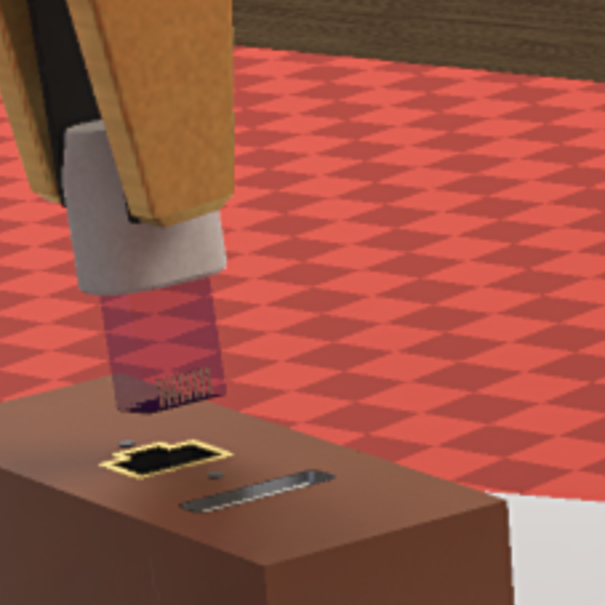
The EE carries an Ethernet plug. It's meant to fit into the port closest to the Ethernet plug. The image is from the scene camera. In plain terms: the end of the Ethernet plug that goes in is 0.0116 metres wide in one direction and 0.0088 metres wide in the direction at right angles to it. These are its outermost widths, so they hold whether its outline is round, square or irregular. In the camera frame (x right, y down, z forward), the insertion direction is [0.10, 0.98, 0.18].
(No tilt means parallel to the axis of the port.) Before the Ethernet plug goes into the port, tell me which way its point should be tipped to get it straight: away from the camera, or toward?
Away
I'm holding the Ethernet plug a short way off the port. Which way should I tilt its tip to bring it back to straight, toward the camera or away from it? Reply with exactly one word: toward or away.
away
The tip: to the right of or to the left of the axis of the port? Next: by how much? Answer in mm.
1 mm right
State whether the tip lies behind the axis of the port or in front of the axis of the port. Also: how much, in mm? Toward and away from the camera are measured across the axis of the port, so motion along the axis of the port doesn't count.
1 mm behind
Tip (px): [172, 403]
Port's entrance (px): [166, 459]
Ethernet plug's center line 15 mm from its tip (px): [153, 280]
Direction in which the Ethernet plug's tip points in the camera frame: [0.16, 0.98, 0.08]
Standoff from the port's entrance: 7 mm
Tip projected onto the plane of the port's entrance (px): [176, 457]
